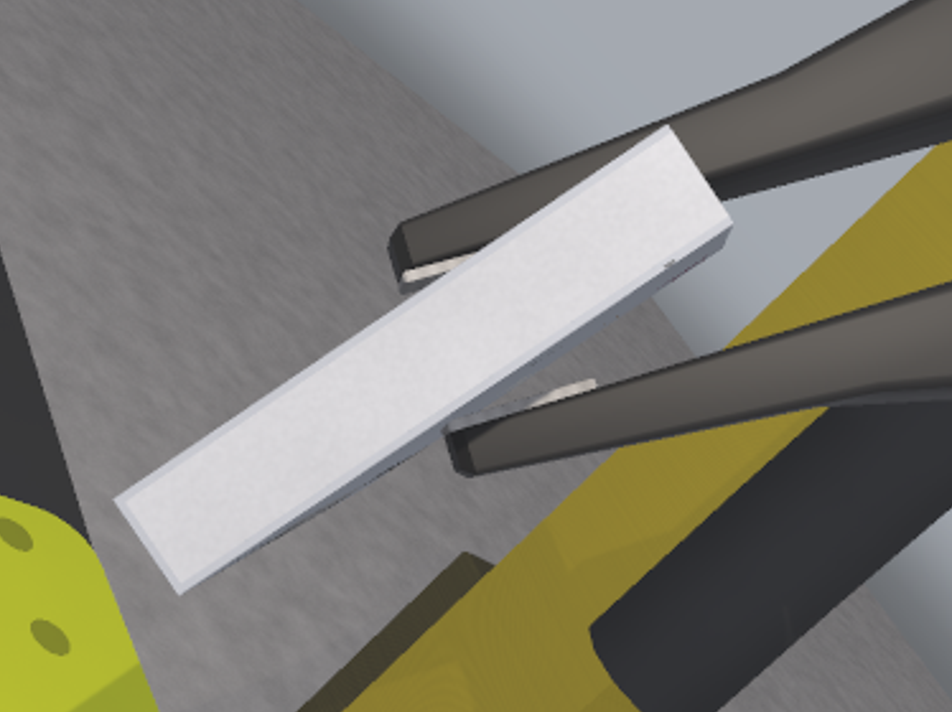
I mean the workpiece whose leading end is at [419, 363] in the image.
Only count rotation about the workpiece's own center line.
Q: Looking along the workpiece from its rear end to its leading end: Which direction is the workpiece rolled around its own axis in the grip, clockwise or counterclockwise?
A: clockwise
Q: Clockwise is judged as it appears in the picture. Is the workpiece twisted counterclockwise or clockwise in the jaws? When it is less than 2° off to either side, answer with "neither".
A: counterclockwise
